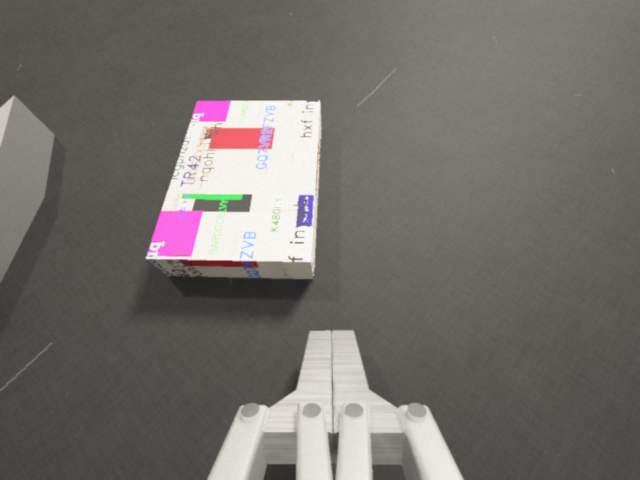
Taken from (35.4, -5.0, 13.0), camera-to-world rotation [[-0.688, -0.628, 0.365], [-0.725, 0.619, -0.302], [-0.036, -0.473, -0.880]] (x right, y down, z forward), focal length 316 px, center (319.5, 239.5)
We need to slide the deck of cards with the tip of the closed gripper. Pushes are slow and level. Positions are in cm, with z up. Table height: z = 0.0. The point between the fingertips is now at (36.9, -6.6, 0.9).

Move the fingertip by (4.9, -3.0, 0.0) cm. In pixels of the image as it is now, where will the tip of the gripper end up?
(303, 214)

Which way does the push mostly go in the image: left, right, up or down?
up

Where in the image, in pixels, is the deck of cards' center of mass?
(249, 181)

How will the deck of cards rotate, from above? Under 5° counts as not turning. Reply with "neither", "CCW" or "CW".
CCW

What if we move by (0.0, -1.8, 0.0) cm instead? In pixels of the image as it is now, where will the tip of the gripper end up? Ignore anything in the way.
(365, 308)

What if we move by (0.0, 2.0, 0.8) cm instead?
(288, 380)
